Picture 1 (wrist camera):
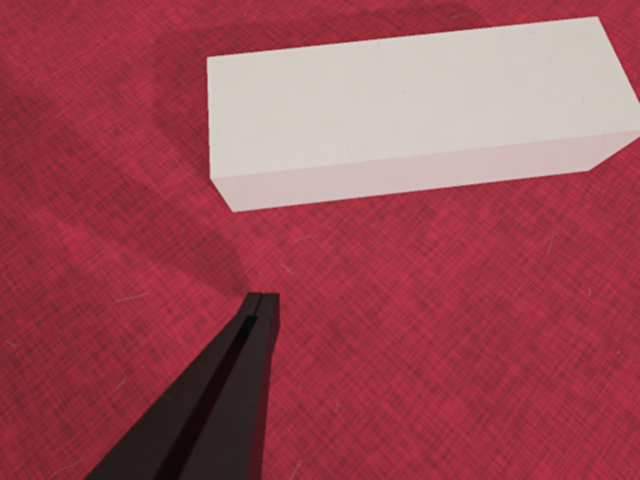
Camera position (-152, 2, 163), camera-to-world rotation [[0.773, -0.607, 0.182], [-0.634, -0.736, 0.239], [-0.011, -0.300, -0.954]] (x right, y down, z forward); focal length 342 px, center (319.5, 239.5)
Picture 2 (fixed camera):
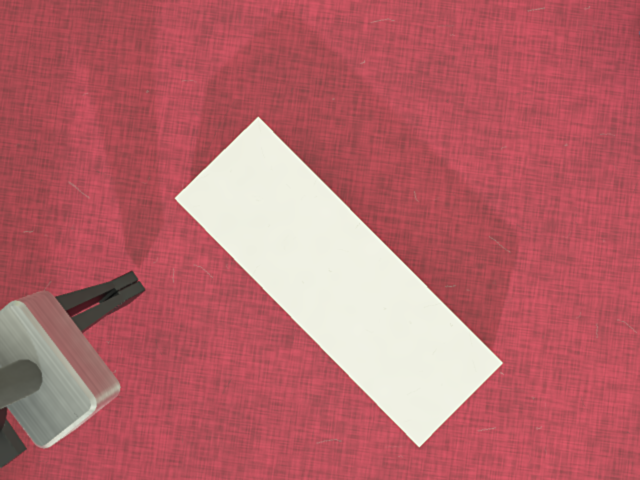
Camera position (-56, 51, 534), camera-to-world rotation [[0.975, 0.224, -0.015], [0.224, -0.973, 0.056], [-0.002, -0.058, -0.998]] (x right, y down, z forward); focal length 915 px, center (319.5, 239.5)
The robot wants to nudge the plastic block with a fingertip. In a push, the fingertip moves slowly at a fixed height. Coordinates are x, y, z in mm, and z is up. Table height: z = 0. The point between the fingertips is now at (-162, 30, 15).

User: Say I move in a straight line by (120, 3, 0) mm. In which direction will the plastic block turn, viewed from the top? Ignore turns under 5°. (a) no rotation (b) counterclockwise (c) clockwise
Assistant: b

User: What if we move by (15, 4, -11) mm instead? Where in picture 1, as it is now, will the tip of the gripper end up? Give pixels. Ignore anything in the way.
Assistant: (288, 286)

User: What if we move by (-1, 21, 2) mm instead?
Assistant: (232, 273)

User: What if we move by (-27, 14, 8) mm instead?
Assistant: (187, 324)

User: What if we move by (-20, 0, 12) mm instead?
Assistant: (217, 341)
